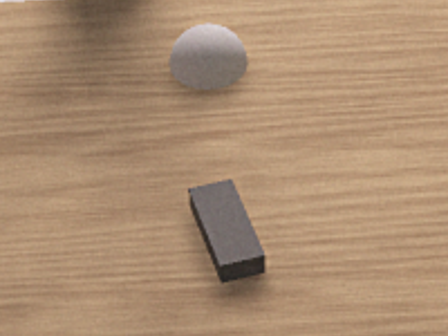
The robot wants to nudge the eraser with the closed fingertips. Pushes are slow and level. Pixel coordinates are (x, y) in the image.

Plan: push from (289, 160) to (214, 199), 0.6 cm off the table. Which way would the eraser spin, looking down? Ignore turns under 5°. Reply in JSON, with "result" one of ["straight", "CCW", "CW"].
{"result": "CCW"}
